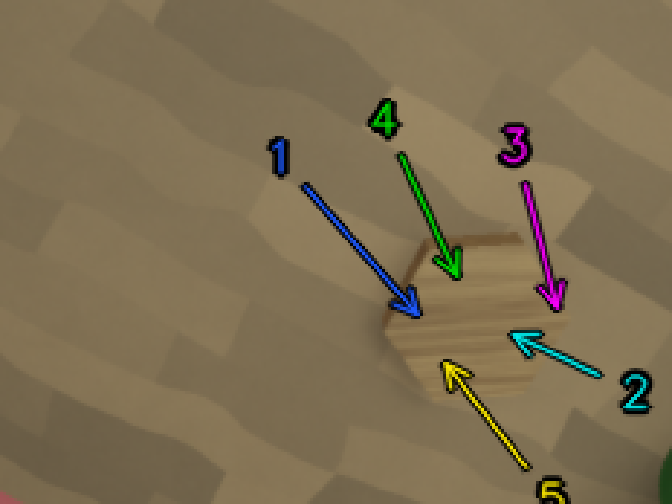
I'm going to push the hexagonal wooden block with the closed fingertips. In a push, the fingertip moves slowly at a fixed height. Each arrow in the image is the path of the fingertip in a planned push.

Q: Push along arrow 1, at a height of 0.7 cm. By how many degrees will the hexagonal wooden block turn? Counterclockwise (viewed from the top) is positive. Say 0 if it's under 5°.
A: 18
